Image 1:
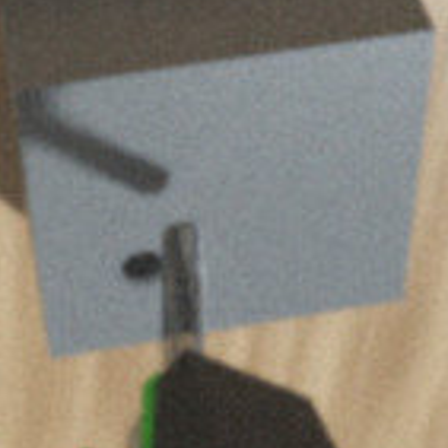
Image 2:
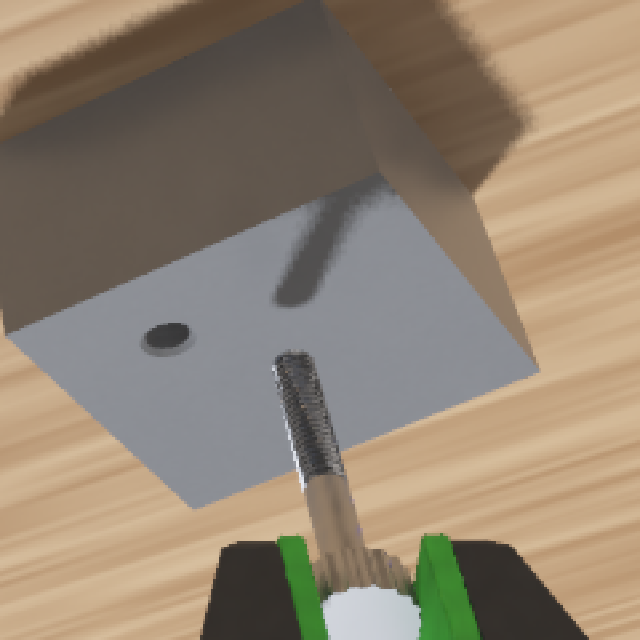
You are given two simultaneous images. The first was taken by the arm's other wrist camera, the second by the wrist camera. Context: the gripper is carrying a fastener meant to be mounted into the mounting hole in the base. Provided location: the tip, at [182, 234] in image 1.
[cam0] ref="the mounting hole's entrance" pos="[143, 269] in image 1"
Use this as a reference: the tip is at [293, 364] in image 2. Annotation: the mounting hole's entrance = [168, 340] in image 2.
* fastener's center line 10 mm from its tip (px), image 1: [183, 341]
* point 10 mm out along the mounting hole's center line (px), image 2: [199, 470]
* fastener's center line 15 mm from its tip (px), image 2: [342, 548]
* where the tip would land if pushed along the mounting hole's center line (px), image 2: [279, 315]
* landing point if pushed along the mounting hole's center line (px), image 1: [172, 196]
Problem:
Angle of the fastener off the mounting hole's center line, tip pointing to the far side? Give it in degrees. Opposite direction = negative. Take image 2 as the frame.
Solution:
11
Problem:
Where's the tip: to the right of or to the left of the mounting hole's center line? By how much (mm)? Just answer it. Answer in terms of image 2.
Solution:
7.9 mm right
